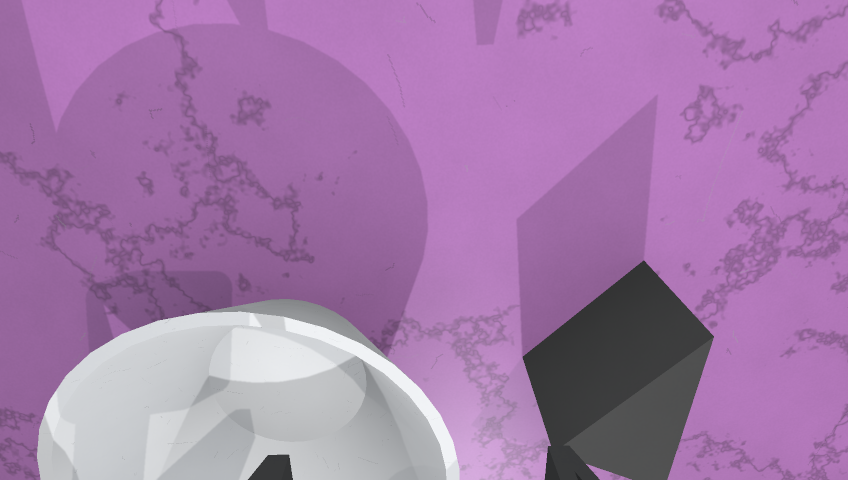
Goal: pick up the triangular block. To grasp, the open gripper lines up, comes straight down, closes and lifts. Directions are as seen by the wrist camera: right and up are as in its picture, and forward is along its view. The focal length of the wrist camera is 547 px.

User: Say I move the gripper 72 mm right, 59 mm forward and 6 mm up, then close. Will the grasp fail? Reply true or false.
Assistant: true
